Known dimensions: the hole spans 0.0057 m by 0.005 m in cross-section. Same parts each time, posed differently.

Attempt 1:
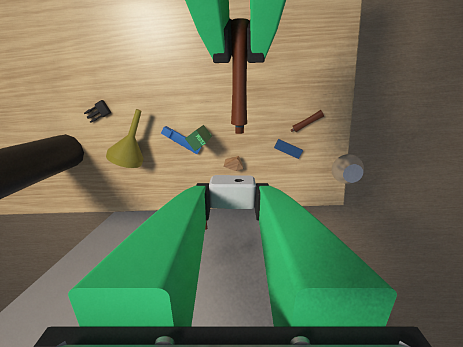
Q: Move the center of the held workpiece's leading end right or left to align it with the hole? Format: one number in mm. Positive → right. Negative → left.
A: 0
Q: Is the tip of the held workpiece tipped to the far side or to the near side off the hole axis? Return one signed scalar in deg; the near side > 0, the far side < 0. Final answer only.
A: 0
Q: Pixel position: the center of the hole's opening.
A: (238, 180)
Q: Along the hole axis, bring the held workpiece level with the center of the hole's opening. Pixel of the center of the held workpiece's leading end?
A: (238, 180)

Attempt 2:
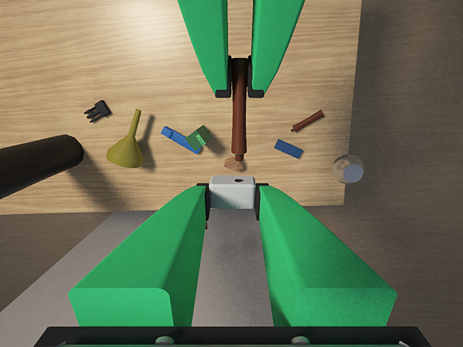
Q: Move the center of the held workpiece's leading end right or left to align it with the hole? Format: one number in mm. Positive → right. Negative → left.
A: 0
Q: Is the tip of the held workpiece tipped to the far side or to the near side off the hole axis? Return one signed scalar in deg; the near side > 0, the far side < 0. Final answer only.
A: 0
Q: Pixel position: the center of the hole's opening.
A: (238, 180)
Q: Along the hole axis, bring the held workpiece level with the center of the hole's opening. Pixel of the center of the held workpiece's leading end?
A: (238, 180)

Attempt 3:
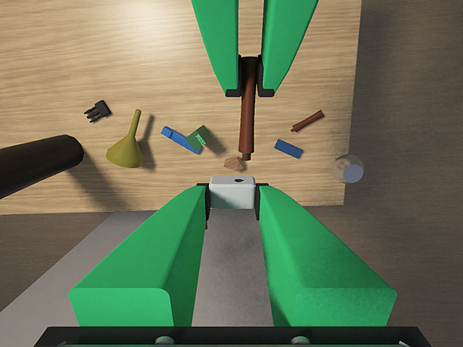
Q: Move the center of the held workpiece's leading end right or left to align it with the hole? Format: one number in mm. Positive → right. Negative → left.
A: -4
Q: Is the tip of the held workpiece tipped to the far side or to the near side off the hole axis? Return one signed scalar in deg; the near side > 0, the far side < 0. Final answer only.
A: 2
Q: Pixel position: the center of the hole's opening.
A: (238, 180)
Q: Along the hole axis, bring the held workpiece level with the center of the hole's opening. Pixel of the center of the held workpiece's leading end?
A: (245, 181)

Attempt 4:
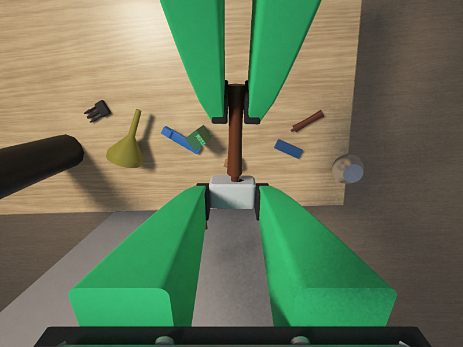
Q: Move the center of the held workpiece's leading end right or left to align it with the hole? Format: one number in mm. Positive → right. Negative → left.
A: 3
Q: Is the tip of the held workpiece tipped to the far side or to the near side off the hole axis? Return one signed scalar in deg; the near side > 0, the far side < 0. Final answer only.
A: -4
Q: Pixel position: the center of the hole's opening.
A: (238, 180)
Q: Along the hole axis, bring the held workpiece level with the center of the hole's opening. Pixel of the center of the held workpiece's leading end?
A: (234, 181)

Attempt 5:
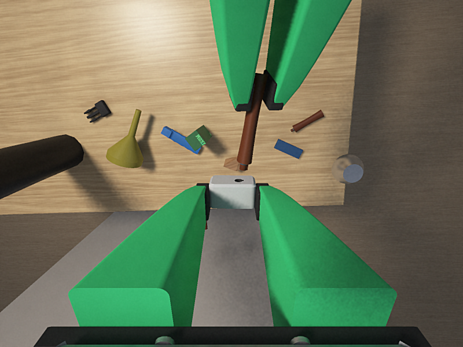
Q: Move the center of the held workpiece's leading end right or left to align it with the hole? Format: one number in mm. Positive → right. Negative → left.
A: -3
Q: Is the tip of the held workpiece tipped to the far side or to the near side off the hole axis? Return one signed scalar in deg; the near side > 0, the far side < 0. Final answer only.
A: 1
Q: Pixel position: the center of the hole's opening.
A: (238, 180)
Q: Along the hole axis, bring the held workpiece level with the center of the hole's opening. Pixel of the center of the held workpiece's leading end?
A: (242, 179)

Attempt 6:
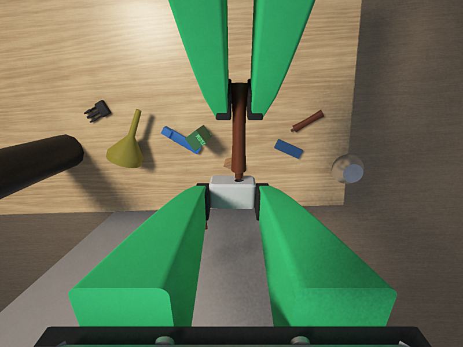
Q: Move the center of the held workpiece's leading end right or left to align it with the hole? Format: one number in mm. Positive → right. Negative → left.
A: 0
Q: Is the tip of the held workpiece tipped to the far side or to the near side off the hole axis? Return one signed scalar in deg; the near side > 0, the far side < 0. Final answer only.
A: 0
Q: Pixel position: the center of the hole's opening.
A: (238, 180)
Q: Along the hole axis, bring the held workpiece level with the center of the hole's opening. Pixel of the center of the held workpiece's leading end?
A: (238, 180)

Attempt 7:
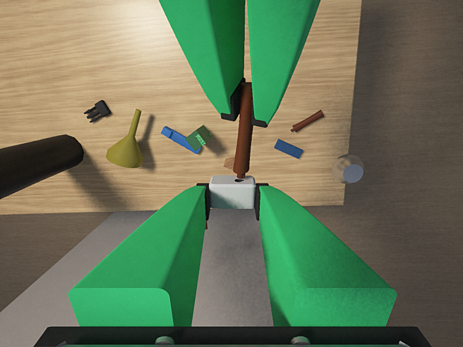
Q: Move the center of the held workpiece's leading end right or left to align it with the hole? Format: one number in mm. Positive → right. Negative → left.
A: -1
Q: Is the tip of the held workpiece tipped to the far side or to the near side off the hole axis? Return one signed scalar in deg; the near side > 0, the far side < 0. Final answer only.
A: -9
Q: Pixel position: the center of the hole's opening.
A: (238, 180)
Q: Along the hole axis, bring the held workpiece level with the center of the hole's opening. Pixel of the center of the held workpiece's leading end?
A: (240, 180)

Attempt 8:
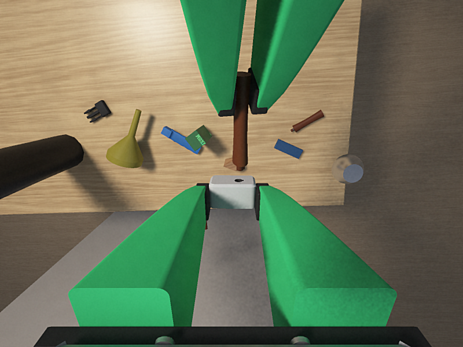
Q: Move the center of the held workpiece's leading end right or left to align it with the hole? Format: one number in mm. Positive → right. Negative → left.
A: -1
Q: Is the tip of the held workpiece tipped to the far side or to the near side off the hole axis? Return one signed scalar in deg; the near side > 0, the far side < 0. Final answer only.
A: -11
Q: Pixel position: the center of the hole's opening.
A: (238, 180)
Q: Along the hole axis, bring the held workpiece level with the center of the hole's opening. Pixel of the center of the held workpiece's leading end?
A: (239, 179)
